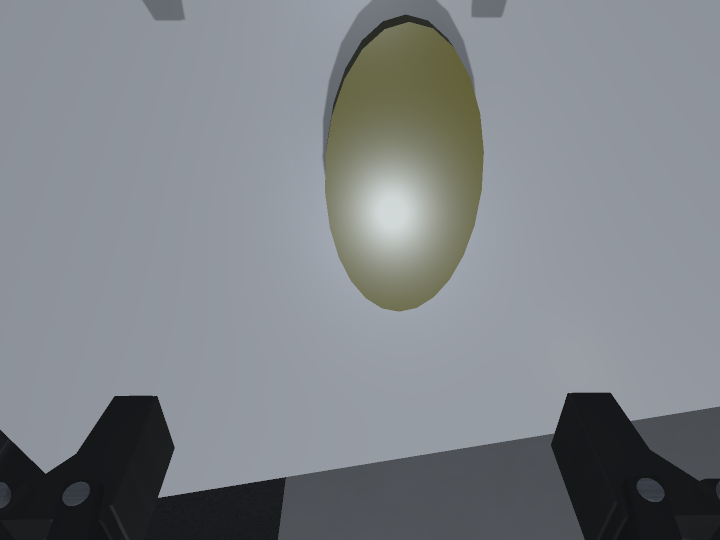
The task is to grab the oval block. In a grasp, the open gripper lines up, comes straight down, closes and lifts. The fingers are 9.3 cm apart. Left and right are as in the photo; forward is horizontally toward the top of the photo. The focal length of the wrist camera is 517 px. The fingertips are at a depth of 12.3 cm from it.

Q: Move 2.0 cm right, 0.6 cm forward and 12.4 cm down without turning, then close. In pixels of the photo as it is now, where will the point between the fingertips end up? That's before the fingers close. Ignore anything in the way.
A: (407, 177)

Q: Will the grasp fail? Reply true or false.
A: false

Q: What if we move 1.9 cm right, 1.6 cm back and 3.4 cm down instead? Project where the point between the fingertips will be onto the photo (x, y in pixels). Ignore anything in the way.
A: (423, 365)

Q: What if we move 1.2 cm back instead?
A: (362, 453)

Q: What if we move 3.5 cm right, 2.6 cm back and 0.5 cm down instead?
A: (489, 468)

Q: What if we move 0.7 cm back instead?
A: (362, 439)

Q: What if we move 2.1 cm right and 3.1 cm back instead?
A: (440, 496)

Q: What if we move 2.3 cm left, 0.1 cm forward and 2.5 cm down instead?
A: (279, 344)

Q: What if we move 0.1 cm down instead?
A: (362, 417)
